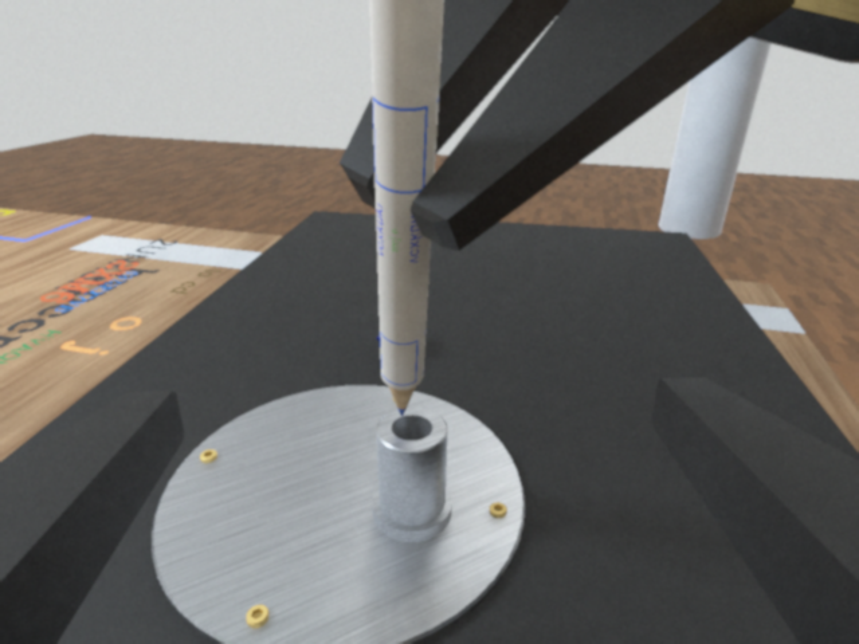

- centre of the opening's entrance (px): (412, 427)
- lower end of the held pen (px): (401, 414)
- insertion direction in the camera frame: [-0.01, 0.89, 0.46]
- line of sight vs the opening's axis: 52°
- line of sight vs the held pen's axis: 35°
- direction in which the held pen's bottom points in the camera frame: [-0.04, 0.70, 0.72]
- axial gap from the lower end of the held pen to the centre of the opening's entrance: 3 mm
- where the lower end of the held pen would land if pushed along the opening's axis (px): (402, 422)
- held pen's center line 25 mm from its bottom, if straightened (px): (400, 333)
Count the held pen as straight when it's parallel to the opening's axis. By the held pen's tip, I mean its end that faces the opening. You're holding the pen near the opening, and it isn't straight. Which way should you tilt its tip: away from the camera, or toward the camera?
toward
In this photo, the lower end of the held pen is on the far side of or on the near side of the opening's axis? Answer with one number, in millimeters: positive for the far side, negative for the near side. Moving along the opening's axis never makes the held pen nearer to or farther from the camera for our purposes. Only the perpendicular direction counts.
2
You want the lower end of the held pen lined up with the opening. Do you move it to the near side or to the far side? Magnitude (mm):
near side, 2 mm
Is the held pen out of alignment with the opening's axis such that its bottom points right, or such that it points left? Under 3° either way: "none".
none
